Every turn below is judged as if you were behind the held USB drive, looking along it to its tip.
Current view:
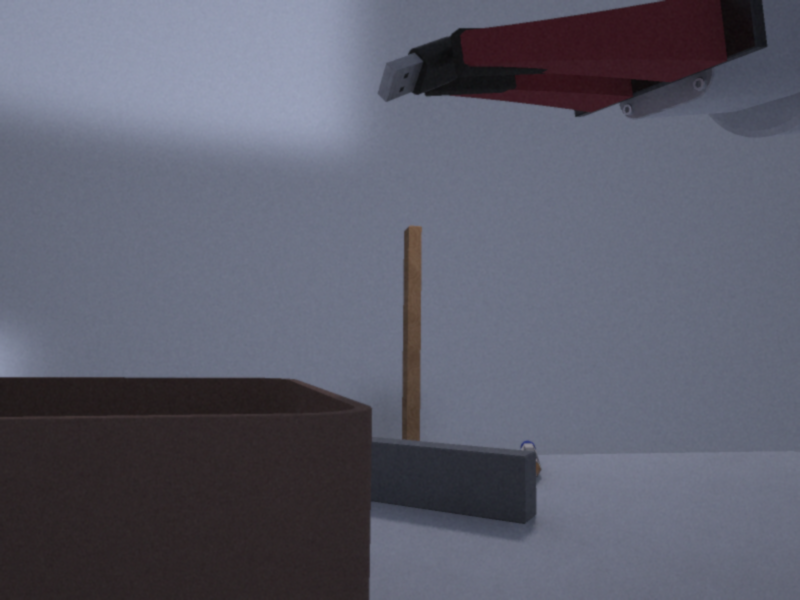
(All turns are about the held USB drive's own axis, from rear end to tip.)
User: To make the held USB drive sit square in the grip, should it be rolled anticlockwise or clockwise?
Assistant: anticlockwise

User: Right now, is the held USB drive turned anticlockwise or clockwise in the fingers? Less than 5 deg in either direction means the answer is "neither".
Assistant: clockwise
